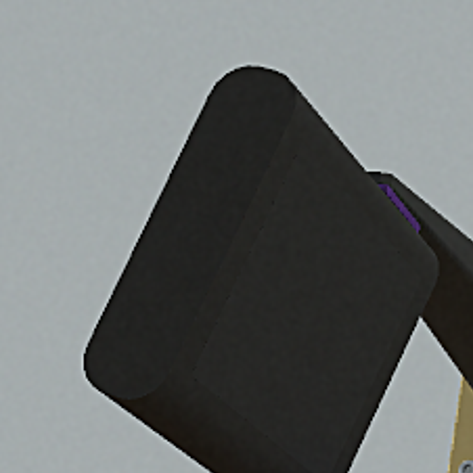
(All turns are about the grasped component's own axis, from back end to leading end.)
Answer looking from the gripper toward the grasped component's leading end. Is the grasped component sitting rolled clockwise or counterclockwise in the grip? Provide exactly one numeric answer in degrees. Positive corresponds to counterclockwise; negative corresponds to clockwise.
+16

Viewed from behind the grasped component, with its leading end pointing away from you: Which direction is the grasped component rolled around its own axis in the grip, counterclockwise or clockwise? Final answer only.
Counterclockwise

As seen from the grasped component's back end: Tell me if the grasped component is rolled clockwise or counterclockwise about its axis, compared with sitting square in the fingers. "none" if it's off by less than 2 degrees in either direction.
Counterclockwise
